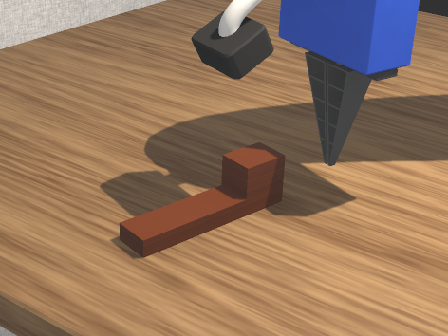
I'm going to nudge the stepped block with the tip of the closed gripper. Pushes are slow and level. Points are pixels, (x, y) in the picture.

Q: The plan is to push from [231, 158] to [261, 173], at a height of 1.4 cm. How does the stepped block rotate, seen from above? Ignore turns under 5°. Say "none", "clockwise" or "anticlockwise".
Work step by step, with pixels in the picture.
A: In the picture, it goes mostly right.
The center of mass is at [222, 196].
The push's line passes above the center of mass.
Pushing right, above the center of mass, turns it clockwise.
Answer: clockwise
